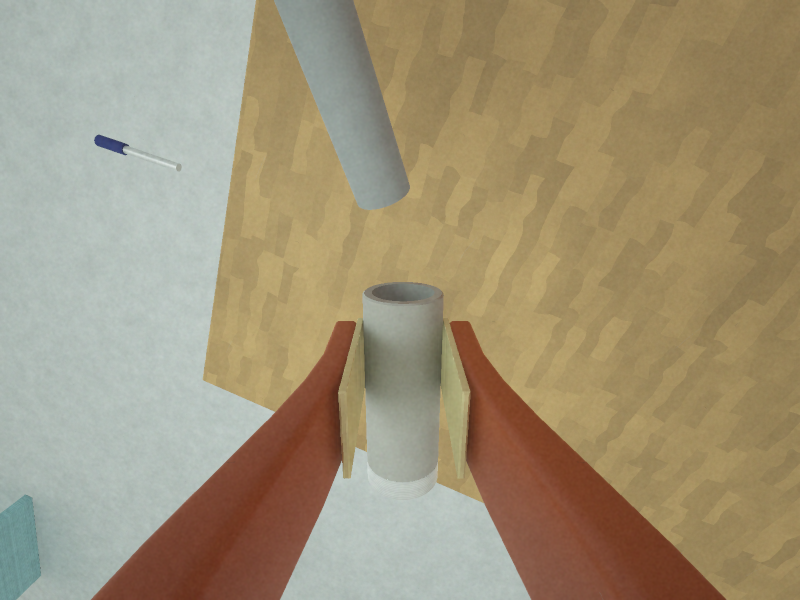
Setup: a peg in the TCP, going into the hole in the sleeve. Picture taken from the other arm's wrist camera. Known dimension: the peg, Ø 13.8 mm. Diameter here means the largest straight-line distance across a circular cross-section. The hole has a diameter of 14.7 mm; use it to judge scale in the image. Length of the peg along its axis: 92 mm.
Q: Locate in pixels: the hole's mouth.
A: [403, 291]
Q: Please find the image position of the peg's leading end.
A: [383, 194]
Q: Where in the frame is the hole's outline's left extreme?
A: [371, 291]
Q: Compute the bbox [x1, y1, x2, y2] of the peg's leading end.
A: [357, 180, 410, 209]
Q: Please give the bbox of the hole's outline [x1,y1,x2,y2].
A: [371, 283, 434, 301]
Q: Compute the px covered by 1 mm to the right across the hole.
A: 4.3
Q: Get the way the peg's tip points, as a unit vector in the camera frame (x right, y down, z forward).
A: [0.29, 0.72, 0.63]
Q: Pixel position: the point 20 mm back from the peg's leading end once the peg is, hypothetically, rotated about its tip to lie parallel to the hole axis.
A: [382, 105]
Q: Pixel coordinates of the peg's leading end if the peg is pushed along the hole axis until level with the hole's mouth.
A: [384, 278]
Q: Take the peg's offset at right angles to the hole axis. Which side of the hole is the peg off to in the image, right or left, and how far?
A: Left, 4.6 mm
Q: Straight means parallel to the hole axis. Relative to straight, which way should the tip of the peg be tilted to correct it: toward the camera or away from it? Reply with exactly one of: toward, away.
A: toward
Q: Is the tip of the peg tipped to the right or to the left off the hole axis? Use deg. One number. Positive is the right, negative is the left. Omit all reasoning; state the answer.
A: +17
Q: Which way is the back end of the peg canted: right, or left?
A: It's canted left.
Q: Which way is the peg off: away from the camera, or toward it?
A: away
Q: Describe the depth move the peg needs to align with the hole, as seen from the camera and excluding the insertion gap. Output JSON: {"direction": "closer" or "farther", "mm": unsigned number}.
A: {"direction": "closer", "mm": 12.3}
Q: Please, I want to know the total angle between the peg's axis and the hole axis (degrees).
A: 29
